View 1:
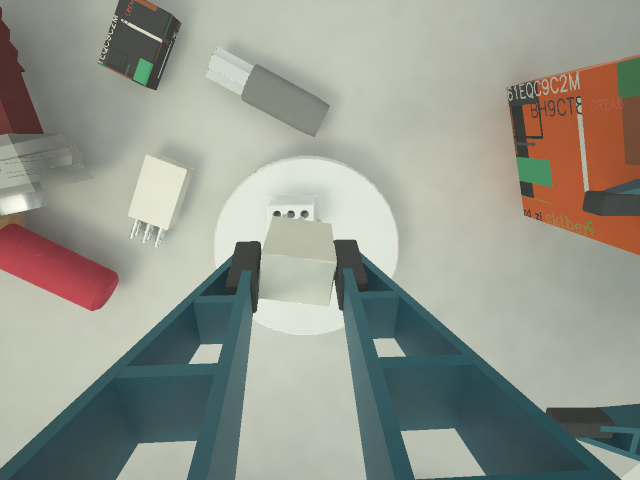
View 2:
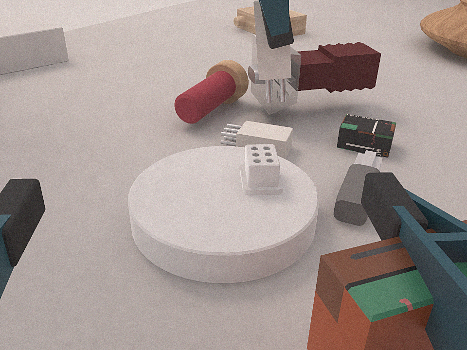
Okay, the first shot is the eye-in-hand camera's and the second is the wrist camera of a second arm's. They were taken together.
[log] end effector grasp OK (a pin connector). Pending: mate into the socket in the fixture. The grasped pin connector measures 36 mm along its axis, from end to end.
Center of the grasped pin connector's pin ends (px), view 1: [300, 227]
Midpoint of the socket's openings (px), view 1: [291, 221]
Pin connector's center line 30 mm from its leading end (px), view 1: [297, 269]
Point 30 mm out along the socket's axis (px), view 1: [290, 242]
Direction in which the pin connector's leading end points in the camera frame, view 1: [-0.02, -0.36, 0.93]
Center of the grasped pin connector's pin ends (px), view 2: [276, 96]
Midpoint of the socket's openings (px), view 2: [262, 154]
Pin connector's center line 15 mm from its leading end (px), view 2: [274, 56]
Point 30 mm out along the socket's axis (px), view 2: [265, 84]
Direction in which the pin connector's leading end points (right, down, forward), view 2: [0.10, 0.86, 0.50]
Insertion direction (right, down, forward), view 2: [-0.01, 0.85, 0.53]
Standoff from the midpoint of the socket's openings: 26 mm
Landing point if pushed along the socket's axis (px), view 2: [272, 157]
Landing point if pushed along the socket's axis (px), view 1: [299, 211]
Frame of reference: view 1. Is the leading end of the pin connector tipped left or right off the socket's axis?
Right
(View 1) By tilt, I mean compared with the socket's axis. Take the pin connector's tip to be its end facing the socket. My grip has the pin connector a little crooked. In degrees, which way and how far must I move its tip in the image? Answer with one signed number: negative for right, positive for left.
2°
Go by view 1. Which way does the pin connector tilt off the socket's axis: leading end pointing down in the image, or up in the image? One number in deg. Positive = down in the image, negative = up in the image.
-6
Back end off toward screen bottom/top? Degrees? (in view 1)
Toward screen bottom, 6°
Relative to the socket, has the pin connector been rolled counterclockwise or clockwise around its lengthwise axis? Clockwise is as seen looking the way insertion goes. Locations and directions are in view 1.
Clockwise
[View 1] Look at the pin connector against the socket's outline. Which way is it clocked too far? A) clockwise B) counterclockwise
A
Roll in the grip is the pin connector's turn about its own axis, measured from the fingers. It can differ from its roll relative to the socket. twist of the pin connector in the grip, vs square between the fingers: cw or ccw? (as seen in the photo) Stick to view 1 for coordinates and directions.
cw
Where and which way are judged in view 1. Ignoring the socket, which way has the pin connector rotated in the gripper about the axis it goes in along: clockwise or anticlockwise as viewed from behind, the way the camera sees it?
clockwise
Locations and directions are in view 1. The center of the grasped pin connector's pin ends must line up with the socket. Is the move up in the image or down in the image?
Down
